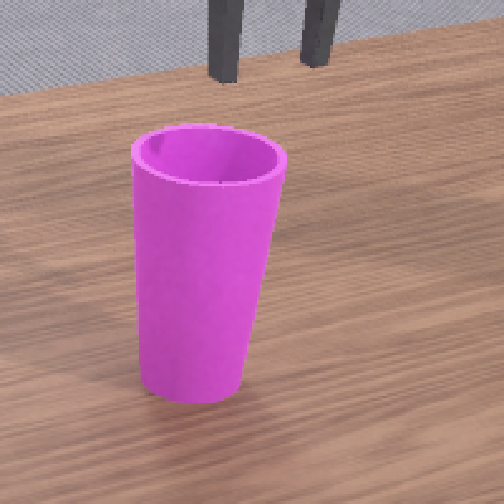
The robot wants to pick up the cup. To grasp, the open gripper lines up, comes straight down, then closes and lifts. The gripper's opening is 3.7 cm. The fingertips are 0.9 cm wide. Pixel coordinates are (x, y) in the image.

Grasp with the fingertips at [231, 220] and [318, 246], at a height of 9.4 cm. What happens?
A finger hits the cup on the way in.
